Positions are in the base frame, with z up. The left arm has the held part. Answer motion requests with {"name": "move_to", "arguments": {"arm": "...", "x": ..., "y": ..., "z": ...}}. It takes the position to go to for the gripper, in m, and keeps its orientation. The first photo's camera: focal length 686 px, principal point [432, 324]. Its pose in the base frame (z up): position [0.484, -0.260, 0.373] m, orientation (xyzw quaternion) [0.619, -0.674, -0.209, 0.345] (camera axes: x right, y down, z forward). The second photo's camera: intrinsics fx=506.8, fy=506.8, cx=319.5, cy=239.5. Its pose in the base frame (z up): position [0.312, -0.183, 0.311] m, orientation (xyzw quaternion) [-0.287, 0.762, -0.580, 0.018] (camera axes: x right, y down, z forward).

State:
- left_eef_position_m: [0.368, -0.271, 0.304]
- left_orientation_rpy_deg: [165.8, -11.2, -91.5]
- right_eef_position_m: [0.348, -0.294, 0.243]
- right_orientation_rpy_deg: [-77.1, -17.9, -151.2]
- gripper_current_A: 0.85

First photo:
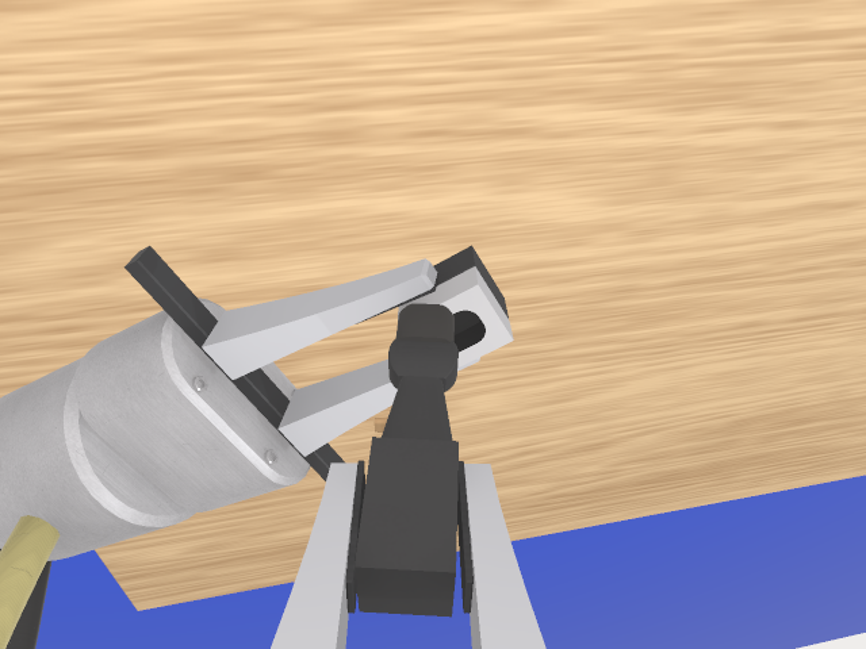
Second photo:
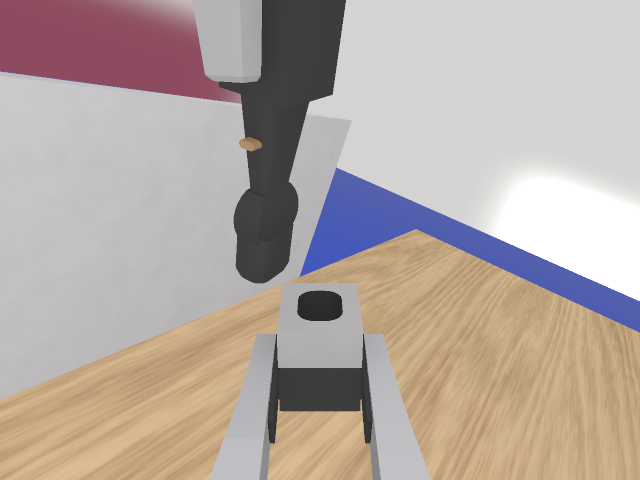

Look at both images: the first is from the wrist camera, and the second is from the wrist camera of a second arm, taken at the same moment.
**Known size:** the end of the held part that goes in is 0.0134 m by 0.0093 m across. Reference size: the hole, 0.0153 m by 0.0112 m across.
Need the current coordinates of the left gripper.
[0.368, -0.271, 0.304]
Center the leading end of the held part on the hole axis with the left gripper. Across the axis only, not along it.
{"name": "move_to", "arguments": {"arm": "left", "x": 0.357, "y": -0.278, "z": 0.308}}
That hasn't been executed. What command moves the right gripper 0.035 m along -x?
{"name": "move_to", "arguments": {"arm": "right", "x": 0.313, "y": -0.294, "z": 0.243}}
